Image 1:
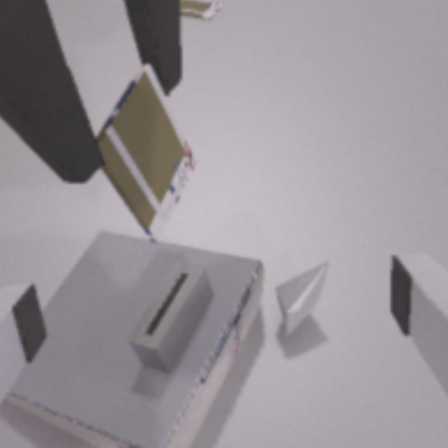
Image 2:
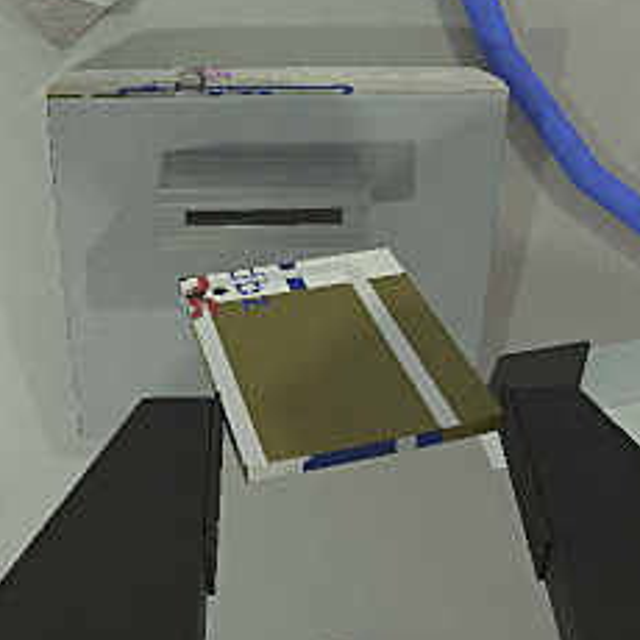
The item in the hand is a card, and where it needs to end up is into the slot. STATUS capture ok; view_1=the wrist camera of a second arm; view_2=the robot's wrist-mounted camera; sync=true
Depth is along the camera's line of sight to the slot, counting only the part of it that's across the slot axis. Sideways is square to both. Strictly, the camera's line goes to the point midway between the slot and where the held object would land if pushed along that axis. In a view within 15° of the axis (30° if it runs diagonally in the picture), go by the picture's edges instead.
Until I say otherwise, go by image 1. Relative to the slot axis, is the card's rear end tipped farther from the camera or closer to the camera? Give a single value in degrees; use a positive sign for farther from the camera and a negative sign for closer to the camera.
-8
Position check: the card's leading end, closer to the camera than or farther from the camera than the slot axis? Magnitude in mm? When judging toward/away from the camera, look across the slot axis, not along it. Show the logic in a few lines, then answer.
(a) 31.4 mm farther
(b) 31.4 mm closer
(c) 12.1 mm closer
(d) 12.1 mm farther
Image 1: leading end at [175, 200], slot at [166, 302]
Image 2: leading end at [285, 270], slot at [264, 218]
Let g be the gap along the axis, d the offset away from image 1's camera, and s the offset to the right in image 1
s ≈ 12.3 mm
In image 1 it looks 21.0 mm out along the axis: 0.68 g + 0.73 d - 0.04 s = 21.0
In image 2 it looks 1.7 mm across the axis (right is positive): -0.78 d - 0.63 s = 1.7
Solving: g = 44.6 mm, d = -12.1 mm
Answer: c
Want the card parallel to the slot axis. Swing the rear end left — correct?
No
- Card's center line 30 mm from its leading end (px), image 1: [123, 111]
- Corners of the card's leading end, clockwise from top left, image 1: [189, 162], [197, 162], [159, 243], [151, 242]
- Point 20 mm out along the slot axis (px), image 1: [146, 258]
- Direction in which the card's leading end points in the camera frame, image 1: [0.26, 0.48, 0.84]
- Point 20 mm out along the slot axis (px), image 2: [271, 285]
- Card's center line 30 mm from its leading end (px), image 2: [372, 435]
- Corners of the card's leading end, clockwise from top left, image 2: [178, 278], [387, 247], [386, 262], [180, 294]
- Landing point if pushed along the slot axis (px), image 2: [265, 116]
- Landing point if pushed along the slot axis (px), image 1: [216, 314]
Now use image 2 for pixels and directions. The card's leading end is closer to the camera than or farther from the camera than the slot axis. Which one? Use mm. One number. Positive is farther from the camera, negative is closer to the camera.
-17.1
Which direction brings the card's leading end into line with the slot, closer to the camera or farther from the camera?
Farther
